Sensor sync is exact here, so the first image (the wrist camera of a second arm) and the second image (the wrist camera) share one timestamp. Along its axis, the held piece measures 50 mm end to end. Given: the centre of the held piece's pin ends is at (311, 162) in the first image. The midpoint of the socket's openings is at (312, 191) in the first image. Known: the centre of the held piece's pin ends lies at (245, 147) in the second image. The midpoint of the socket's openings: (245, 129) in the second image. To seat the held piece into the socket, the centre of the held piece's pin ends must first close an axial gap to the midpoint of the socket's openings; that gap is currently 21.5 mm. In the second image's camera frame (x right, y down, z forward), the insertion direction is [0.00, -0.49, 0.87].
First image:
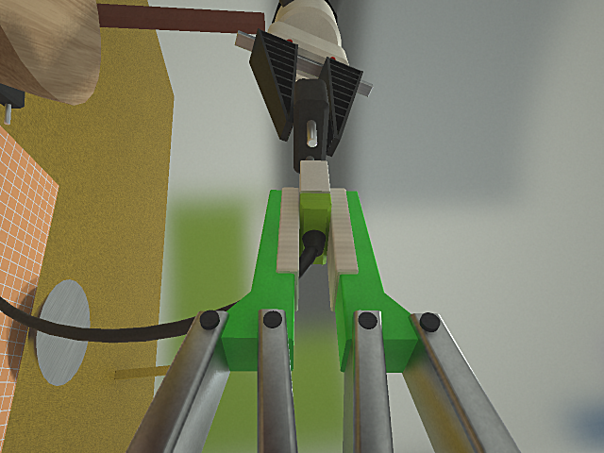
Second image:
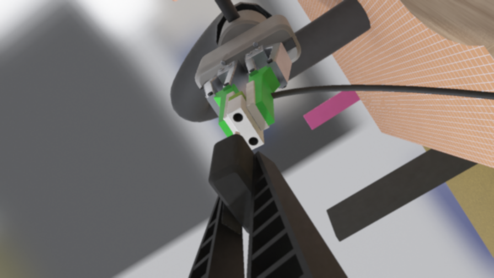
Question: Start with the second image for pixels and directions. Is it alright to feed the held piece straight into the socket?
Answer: Yes. It's lined up and straight, so guide it straight in.
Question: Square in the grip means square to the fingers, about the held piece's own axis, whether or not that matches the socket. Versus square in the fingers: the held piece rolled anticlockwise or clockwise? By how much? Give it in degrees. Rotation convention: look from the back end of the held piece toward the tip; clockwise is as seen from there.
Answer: 20 degrees clockwise
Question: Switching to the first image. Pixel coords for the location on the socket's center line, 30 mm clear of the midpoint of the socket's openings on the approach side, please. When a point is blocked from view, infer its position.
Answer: (310, 153)
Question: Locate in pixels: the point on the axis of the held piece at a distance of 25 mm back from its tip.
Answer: (310, 135)
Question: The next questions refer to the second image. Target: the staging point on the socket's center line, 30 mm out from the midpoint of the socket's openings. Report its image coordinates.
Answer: (245, 155)
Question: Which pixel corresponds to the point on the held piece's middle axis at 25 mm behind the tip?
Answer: (245, 172)
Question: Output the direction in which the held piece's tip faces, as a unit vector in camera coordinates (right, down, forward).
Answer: [0.00, -0.49, 0.87]
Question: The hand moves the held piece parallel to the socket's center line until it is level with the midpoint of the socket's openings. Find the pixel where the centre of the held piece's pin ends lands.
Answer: (245, 129)
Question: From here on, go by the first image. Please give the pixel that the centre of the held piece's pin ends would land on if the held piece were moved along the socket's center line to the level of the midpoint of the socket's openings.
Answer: (312, 190)
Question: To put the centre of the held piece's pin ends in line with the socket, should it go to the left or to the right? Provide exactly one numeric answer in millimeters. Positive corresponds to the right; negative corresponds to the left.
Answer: -0.1
